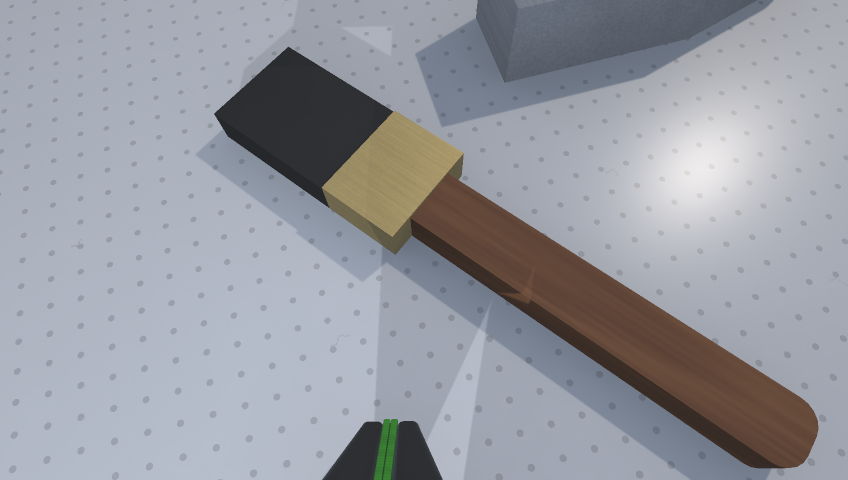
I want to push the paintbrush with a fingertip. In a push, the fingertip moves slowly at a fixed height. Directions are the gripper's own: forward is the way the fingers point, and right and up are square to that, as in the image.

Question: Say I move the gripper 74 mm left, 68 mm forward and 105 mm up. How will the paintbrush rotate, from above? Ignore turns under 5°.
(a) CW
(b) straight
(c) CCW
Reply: b
